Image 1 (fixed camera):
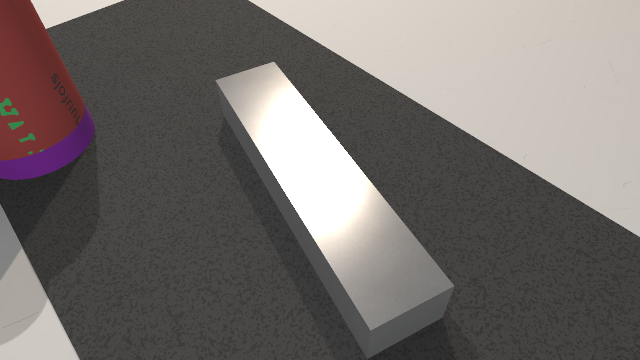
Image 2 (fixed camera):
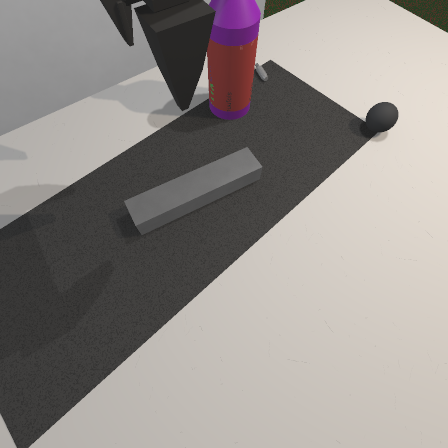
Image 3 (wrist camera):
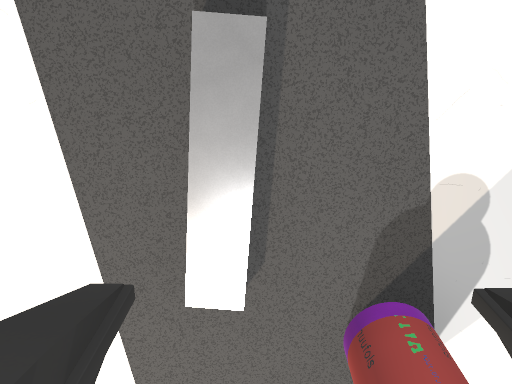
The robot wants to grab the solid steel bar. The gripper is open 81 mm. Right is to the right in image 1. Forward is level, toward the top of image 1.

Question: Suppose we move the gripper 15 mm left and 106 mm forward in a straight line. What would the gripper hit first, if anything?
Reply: Nothing
